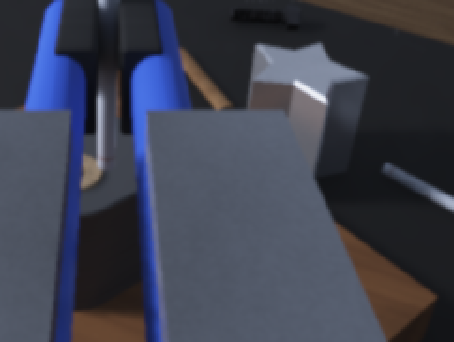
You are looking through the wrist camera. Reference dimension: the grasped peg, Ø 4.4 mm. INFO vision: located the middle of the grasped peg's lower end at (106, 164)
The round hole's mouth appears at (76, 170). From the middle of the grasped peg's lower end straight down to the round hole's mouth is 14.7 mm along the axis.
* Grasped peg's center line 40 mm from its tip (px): (109, 20)
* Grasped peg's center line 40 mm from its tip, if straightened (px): (109, 17)
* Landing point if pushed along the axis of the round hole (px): (105, 210)
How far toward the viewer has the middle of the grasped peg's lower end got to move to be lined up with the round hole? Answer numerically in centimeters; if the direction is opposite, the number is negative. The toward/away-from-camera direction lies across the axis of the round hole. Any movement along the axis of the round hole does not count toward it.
-1.50
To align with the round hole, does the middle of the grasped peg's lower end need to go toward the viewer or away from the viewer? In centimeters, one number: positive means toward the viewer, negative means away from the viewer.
-1.50
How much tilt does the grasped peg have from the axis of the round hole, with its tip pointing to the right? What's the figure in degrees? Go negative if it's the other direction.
0
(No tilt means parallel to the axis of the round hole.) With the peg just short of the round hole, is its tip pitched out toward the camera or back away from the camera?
Back away from the camera
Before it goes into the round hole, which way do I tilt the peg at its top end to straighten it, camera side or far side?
Far side
